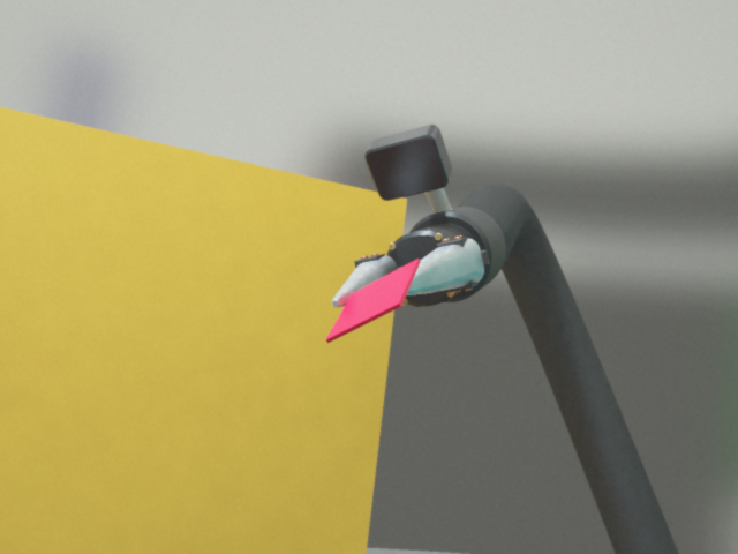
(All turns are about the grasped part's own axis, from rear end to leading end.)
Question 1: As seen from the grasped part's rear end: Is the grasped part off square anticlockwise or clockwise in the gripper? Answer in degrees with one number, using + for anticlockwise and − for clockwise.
-15
